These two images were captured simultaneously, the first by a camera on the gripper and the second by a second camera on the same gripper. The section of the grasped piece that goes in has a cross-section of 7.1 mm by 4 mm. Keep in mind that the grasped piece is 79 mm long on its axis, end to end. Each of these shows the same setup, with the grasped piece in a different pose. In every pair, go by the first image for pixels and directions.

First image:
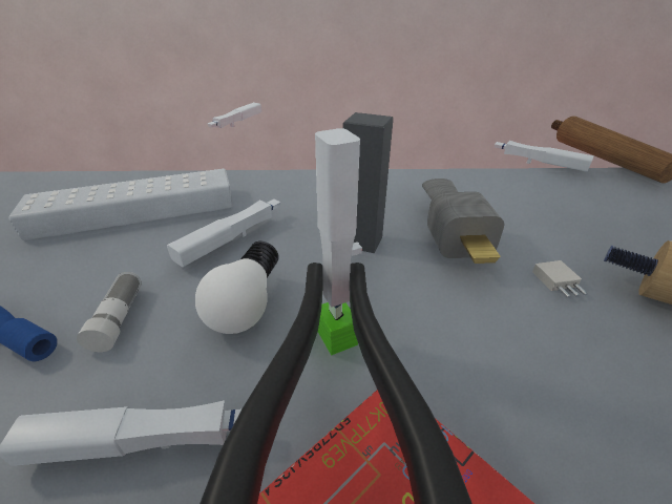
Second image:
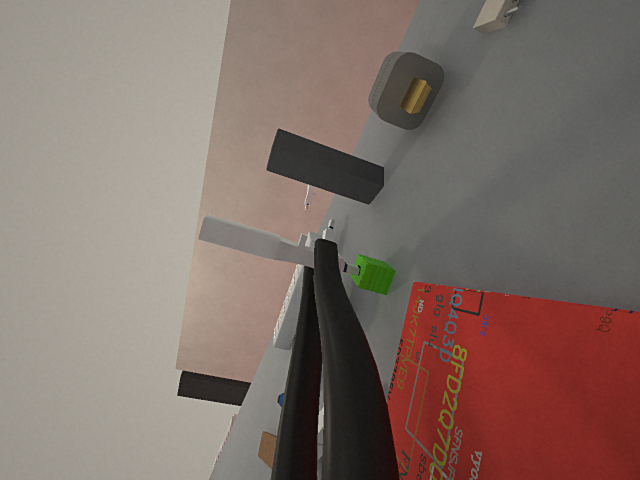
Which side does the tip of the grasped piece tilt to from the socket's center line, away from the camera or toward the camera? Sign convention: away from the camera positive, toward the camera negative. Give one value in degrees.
-0.1
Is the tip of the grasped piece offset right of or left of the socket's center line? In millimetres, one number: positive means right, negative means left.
-0.4
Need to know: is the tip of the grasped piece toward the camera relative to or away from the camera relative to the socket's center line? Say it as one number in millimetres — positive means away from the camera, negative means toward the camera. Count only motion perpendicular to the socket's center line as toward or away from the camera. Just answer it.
-0.1
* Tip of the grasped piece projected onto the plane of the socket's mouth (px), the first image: (336, 313)
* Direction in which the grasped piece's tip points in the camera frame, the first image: [0.00, 0.80, 0.59]

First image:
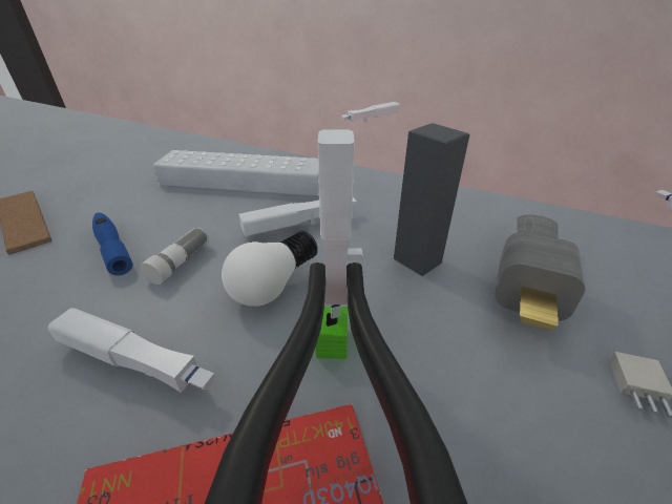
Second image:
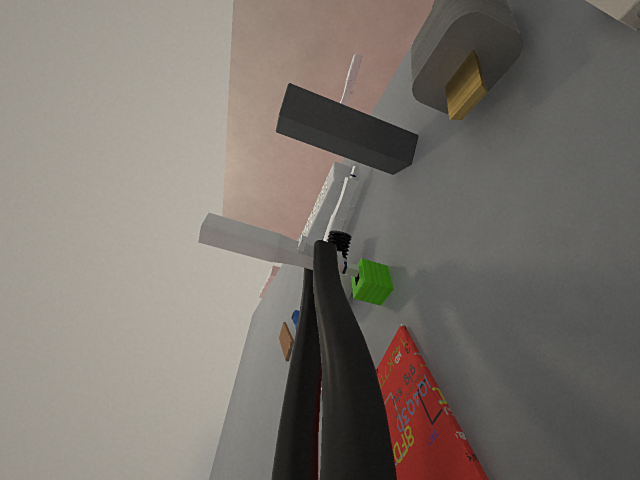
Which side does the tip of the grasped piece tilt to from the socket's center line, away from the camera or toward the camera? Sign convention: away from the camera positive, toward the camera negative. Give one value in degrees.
0.0
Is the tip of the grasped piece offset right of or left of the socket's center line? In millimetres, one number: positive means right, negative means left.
1.8
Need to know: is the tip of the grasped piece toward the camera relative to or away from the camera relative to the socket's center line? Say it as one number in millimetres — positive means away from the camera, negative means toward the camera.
3.8
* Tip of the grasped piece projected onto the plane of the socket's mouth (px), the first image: (335, 313)
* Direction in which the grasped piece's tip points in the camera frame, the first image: [0.00, 0.80, 0.60]

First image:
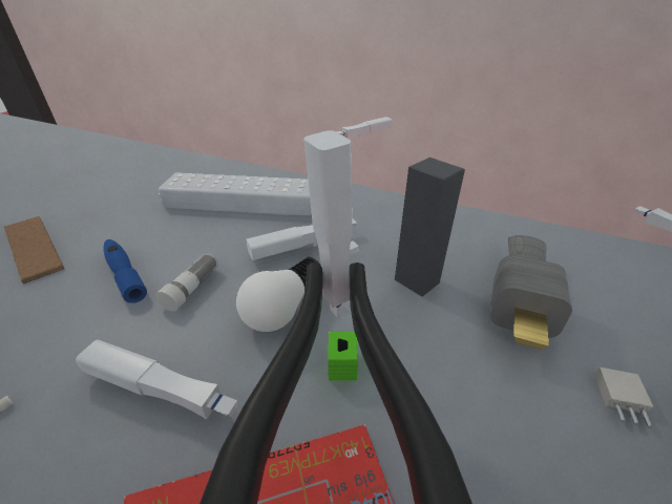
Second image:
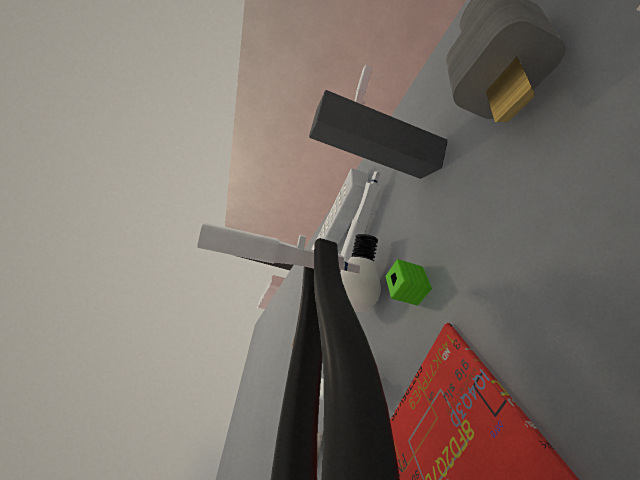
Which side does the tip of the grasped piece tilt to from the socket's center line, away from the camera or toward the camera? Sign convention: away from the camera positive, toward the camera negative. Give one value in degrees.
2.3
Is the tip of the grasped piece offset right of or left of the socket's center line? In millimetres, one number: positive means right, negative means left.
-2.6
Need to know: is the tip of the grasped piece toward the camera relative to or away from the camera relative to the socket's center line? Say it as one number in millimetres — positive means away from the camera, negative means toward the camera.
2.8
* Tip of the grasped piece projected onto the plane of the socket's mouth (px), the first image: (337, 340)
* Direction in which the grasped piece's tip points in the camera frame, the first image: [0.04, 0.78, 0.63]

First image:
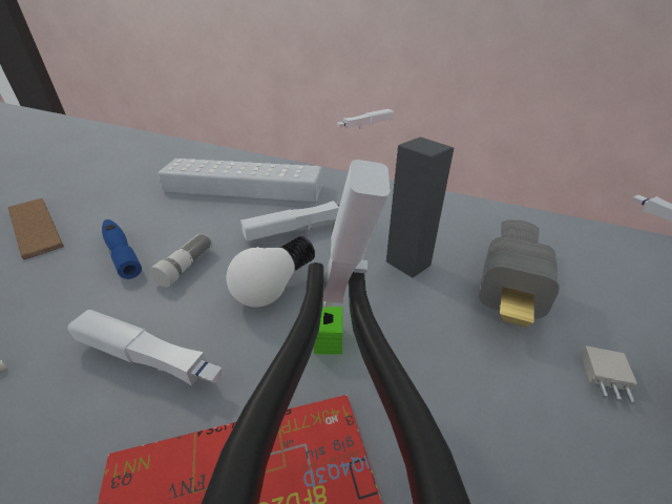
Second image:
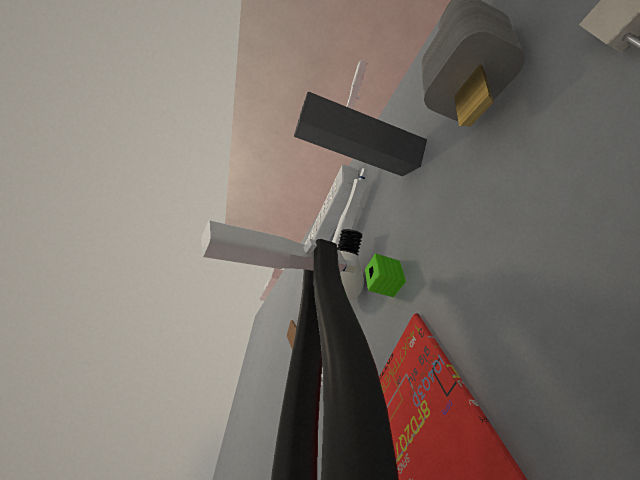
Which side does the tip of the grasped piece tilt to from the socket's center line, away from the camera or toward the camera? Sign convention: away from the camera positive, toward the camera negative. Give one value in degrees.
19.5
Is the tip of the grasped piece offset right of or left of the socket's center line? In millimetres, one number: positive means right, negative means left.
0.0
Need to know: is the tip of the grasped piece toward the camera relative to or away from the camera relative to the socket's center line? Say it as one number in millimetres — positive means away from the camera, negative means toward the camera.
0.0
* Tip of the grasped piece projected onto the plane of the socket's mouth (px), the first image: (328, 318)
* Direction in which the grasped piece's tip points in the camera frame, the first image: [-0.17, 0.56, 0.81]

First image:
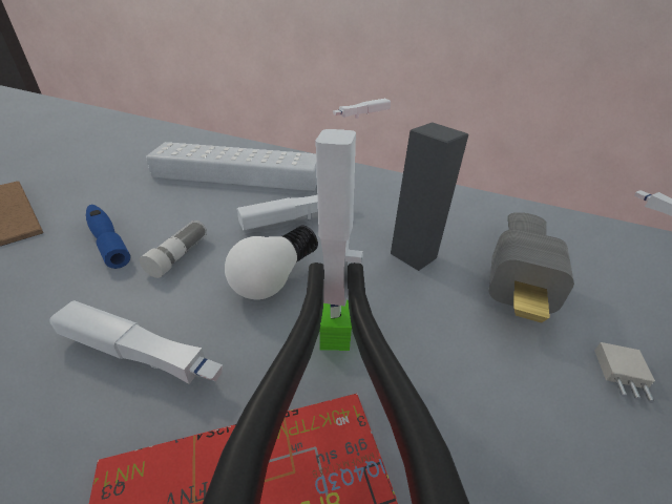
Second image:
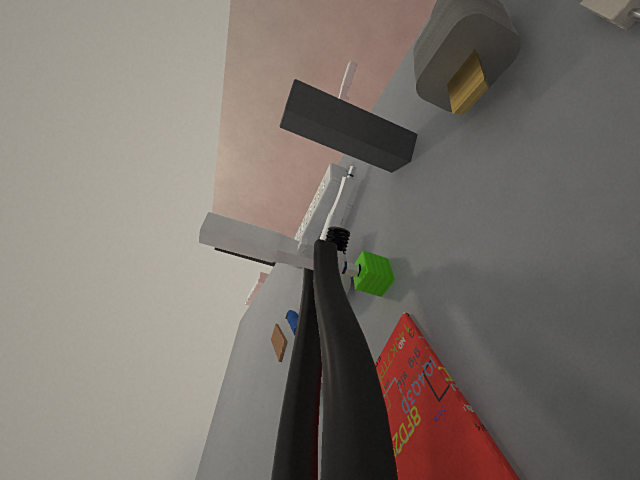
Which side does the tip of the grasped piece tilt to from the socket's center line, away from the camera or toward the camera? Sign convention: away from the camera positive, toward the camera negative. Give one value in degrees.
-0.7
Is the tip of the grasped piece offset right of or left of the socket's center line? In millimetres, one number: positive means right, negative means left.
0.1
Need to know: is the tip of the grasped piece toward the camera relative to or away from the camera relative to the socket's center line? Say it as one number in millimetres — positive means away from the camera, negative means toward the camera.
-1.3
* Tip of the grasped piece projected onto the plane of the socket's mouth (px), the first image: (336, 314)
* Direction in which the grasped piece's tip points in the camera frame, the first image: [0.00, 0.80, 0.60]

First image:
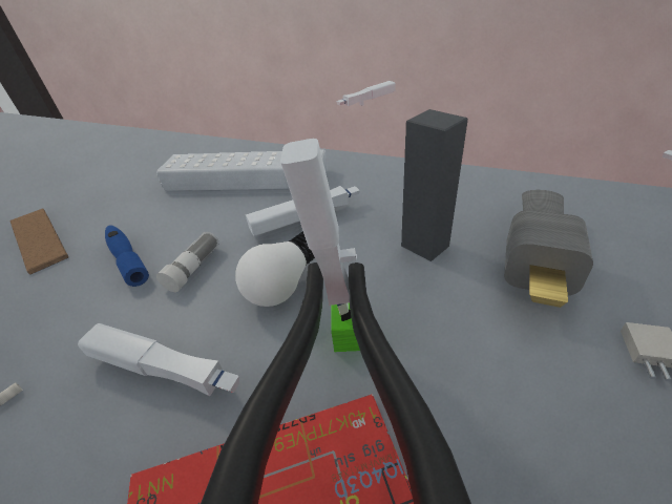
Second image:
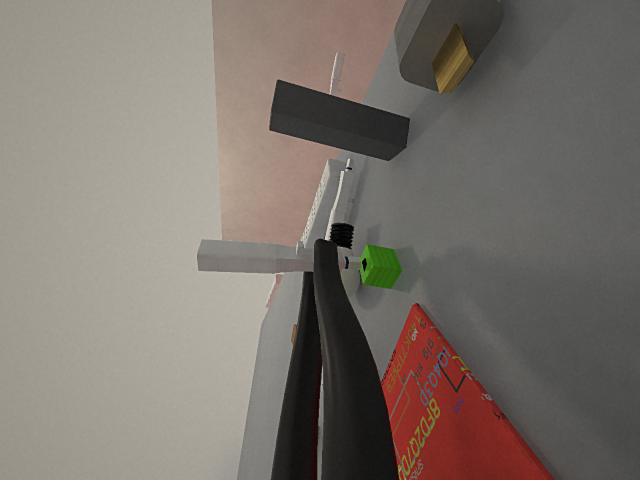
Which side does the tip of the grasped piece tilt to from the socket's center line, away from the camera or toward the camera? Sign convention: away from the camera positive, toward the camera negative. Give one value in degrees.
3.6
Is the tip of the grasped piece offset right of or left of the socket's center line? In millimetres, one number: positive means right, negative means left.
-0.6
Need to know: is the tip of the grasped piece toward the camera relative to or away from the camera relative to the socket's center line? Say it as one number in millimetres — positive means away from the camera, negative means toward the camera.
1.5
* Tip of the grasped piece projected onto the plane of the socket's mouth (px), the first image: (344, 311)
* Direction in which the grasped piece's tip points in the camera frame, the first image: [0.19, 0.71, 0.68]
